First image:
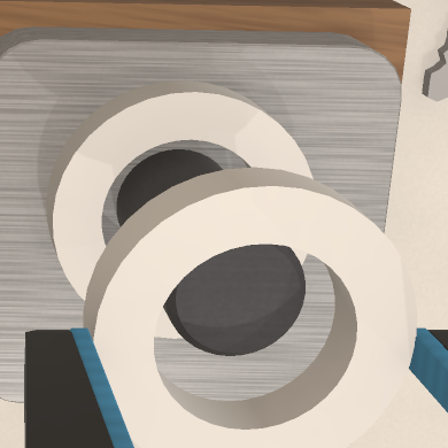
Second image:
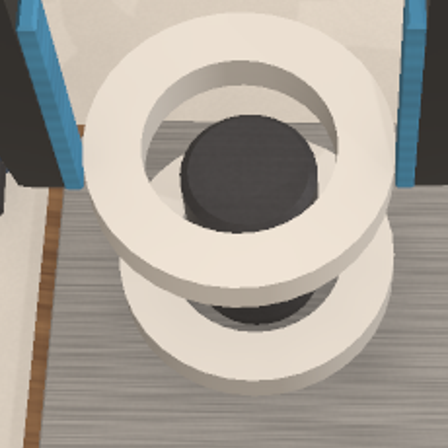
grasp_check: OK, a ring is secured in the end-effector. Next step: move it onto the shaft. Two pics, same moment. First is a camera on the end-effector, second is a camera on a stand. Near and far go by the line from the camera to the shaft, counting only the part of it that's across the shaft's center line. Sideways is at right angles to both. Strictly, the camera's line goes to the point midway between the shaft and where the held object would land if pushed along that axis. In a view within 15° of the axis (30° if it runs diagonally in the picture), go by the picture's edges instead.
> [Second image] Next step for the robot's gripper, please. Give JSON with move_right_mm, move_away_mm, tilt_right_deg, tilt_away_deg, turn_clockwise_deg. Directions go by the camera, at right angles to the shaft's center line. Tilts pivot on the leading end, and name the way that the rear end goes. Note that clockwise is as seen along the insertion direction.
{"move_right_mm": 1.0, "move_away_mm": 1.0, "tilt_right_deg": -2, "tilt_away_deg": 1, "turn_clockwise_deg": 0}
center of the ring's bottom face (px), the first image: (237, 313)
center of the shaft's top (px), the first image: (238, 296)
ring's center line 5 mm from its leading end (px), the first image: (250, 331)
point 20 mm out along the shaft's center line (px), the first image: (290, 372)
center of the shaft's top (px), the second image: (248, 170)
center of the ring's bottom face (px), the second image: (241, 168)
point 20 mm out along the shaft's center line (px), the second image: (240, 98)
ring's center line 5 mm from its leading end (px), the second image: (240, 151)
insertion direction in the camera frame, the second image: [0.00, 0.43, 0.90]
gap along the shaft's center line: 2.8 mm
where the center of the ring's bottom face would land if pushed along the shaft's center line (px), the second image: (242, 177)
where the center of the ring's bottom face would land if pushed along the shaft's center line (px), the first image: (231, 303)
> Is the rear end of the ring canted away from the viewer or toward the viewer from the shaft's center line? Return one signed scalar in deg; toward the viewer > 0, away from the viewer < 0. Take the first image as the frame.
-1
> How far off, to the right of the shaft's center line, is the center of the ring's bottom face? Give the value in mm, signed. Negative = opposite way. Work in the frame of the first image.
-1.3
